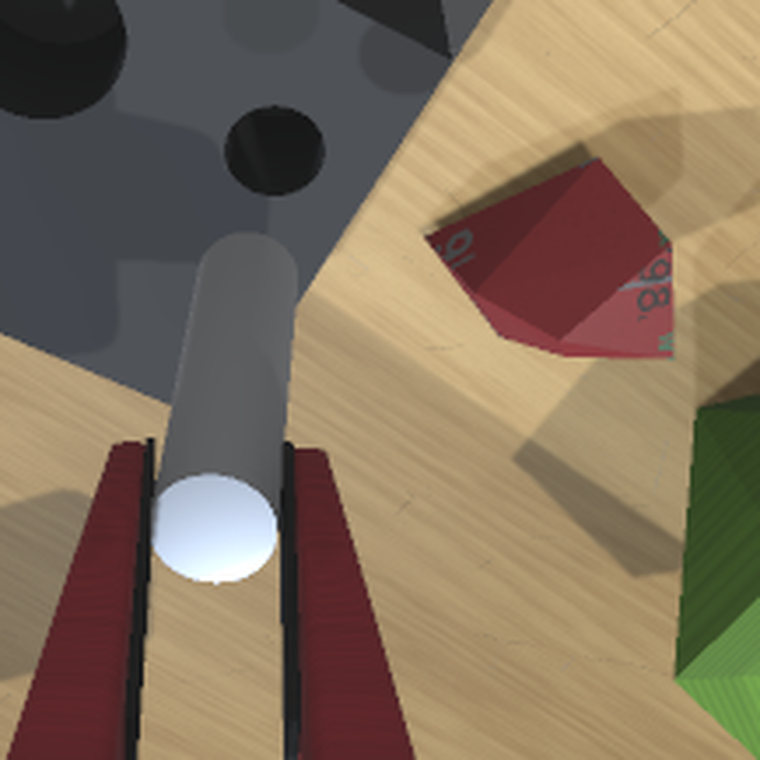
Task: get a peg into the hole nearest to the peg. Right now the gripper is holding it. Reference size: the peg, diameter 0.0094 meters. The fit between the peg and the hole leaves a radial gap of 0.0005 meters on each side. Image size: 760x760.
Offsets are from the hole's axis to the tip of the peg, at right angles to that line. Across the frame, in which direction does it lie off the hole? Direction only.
left
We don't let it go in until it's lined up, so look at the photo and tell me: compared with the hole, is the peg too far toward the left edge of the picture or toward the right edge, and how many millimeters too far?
Toward the left edge, 2 mm
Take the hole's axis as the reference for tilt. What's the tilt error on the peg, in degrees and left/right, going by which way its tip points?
3° right
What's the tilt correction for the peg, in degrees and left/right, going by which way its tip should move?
3° left
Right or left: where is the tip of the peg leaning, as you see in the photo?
right
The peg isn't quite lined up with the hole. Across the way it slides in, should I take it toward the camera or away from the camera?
toward
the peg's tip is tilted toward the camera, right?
no
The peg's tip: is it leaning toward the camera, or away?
away
